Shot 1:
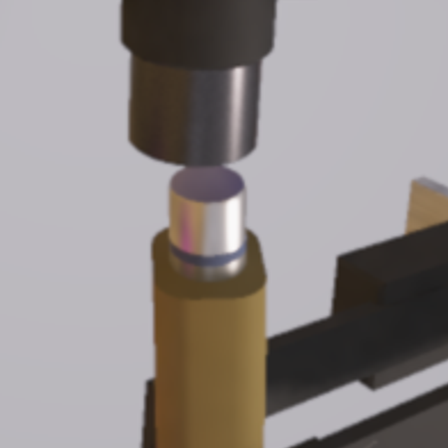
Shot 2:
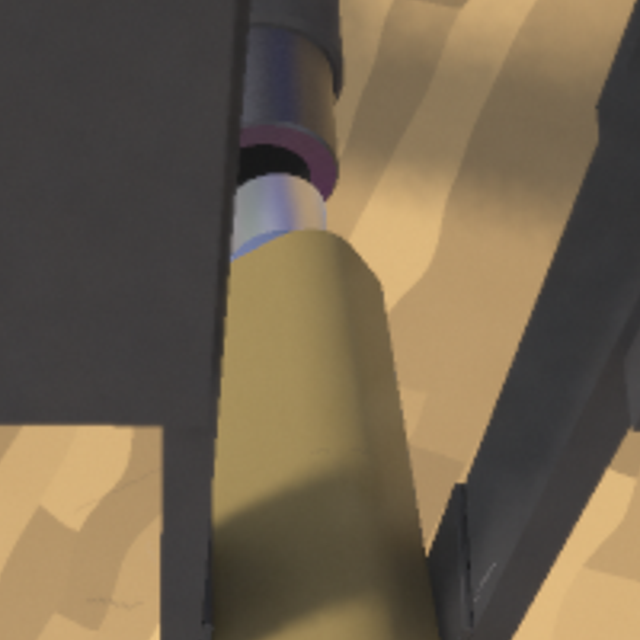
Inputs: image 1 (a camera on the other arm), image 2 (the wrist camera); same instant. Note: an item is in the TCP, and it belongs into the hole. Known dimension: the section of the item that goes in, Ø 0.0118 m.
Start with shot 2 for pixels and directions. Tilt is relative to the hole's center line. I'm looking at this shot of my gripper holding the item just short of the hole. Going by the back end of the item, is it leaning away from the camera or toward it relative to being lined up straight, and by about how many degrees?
Toward the camera, 5°
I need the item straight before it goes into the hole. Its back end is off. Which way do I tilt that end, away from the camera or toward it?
Away from the camera.
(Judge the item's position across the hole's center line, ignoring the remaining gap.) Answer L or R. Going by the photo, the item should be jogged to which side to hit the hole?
L
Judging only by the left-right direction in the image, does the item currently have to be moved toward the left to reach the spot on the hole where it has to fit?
Yes
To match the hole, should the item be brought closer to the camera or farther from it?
Farther
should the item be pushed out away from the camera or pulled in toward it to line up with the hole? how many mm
pushed out away from the camera, 4.0 mm
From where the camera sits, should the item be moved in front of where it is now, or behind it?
behind
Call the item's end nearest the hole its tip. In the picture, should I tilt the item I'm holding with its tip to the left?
No
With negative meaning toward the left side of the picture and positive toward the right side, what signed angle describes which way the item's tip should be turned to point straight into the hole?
+3°
